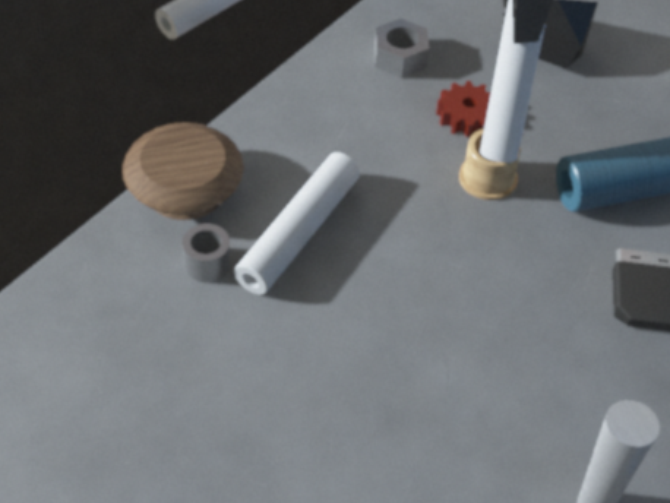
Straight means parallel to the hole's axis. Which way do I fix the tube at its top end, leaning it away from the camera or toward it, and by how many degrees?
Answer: Toward the camera, 22°

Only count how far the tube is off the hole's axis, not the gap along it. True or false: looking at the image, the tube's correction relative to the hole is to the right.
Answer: False

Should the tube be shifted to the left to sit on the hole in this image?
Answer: Yes

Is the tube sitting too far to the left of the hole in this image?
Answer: No

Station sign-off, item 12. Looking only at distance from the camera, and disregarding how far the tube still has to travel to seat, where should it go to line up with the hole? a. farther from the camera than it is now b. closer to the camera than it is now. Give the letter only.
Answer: a

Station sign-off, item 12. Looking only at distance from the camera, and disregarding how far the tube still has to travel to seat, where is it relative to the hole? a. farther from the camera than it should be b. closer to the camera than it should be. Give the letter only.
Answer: b
